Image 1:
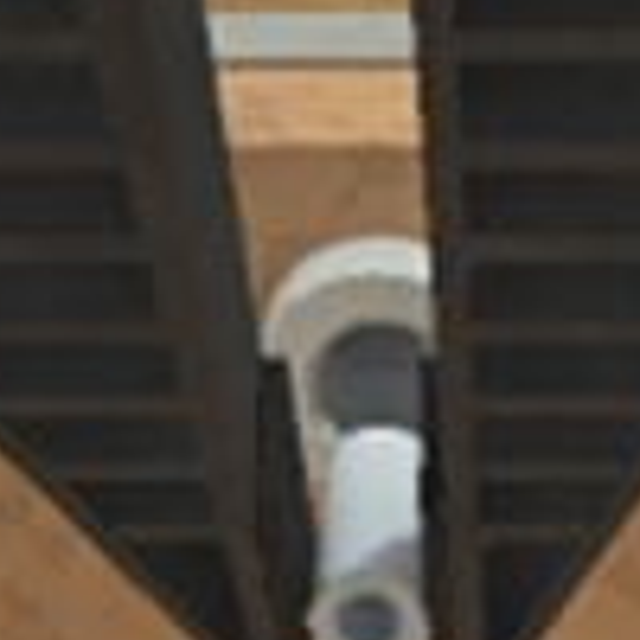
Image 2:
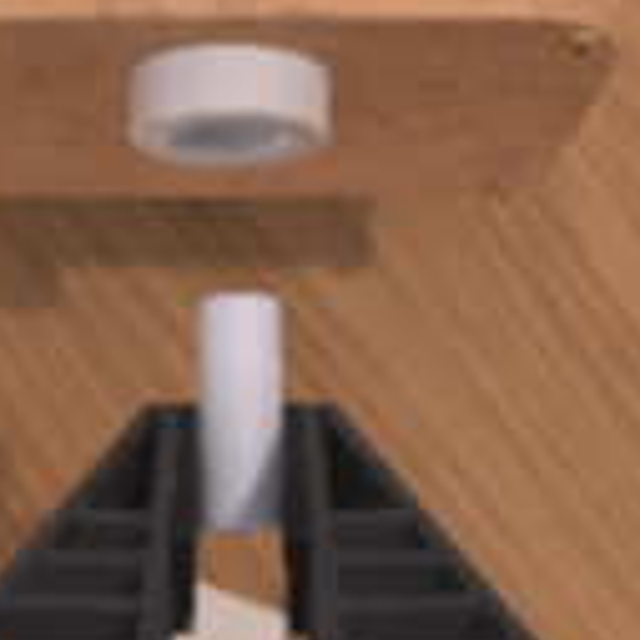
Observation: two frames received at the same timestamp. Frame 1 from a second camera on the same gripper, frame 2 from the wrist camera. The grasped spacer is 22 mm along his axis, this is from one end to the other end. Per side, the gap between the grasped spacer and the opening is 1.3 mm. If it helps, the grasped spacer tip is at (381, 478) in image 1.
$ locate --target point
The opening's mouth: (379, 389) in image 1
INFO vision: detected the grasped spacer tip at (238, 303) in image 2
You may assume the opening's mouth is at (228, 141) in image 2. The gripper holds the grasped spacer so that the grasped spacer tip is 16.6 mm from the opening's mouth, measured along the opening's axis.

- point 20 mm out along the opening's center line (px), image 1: (365, 498)
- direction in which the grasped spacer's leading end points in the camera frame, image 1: [-0.01, -0.57, 0.82]
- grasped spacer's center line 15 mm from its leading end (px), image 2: (240, 455)
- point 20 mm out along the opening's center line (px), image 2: (228, 337)
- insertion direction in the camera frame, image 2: [0.00, -0.95, 0.32]
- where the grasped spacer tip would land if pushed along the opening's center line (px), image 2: (239, 141)
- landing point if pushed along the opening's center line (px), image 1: (391, 389)

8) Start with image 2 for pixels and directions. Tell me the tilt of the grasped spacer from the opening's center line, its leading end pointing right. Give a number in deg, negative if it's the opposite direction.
-1

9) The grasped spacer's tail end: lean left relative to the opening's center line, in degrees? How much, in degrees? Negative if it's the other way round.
-1

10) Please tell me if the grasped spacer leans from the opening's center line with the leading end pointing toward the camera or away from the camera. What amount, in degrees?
0°

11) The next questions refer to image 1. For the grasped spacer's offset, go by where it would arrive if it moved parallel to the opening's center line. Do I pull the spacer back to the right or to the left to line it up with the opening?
left
